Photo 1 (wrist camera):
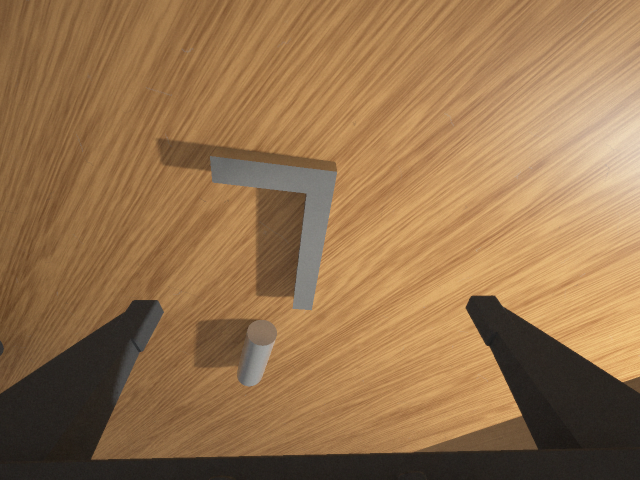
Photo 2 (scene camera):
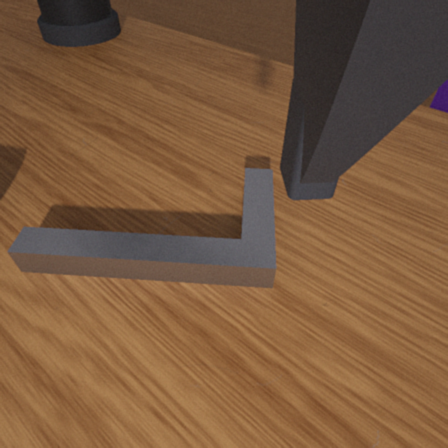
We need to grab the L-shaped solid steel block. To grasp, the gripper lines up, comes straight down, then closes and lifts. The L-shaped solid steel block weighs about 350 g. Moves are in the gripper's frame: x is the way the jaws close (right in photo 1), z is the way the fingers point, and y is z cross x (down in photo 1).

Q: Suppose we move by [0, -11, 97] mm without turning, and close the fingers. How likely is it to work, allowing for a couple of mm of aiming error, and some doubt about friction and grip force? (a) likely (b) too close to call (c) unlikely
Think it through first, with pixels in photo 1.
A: Open fingertips: [224, 168] and [403, 167]
Their height above the table: 5 mm
Way in: a finger hits the L-shaped solid steel block at [212, 180].
Answer: c
